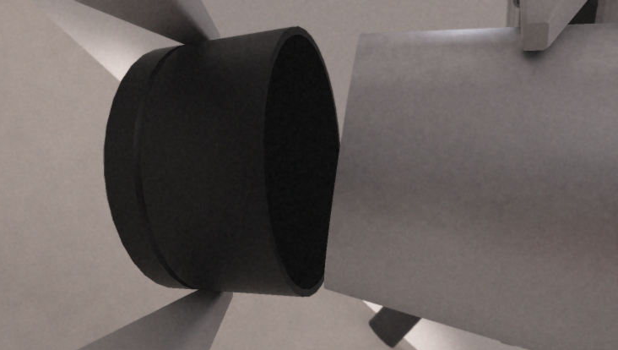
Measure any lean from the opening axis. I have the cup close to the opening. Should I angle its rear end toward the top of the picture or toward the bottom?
Top
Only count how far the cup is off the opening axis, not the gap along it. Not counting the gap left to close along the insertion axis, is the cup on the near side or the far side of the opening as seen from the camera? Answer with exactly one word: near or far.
near
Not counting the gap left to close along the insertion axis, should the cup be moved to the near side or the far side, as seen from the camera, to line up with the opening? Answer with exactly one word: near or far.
far
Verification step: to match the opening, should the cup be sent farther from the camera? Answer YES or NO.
YES
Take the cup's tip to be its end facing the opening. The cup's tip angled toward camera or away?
toward
